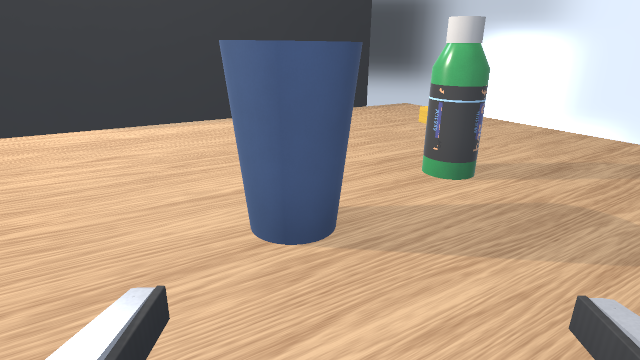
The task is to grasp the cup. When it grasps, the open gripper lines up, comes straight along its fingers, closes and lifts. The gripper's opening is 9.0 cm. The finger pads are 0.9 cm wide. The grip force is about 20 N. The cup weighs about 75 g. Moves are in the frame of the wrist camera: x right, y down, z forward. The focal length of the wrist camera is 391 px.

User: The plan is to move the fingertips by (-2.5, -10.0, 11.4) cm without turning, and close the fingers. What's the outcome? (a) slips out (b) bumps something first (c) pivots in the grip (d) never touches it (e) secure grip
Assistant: e

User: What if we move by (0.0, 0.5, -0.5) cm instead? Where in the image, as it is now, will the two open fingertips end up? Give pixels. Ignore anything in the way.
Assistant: (160, 332) and (585, 342)

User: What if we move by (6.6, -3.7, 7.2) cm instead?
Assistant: (398, 157) and (619, 161)

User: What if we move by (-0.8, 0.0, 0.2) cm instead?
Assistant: (136, 299) and (530, 308)
